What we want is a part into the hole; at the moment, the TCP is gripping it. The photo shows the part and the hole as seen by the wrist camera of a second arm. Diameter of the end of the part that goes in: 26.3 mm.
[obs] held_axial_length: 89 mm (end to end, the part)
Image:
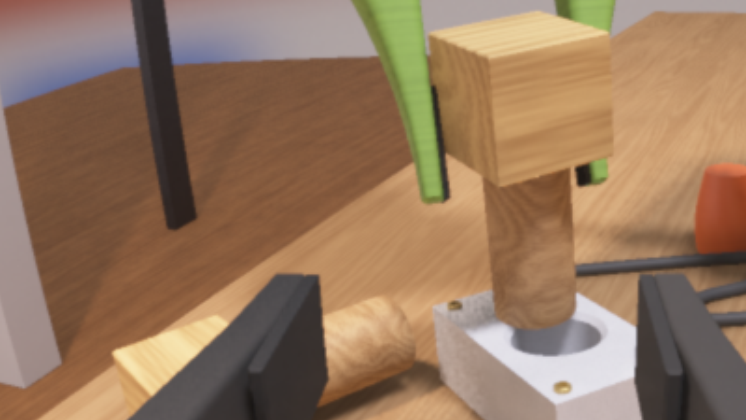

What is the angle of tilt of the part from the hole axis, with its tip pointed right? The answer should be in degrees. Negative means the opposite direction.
0
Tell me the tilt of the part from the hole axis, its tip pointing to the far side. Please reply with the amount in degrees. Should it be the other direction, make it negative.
6
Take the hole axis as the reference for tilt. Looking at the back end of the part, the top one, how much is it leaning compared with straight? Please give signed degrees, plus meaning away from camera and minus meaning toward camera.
-6°
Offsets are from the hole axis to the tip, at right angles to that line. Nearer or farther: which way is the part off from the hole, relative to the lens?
Farther
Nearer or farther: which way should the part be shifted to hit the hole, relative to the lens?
Nearer
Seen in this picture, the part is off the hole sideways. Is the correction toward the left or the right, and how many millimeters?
Toward the right, 6 mm
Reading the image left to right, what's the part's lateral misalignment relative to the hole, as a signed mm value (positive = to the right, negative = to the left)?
-6 mm
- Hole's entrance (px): (555, 332)
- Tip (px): (535, 307)
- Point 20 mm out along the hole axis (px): (552, 271)
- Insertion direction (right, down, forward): [0.06, 0.93, 0.37]
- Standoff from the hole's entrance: 0.1 cm
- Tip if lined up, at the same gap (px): (555, 327)
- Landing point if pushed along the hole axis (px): (535, 311)
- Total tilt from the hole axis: 6°
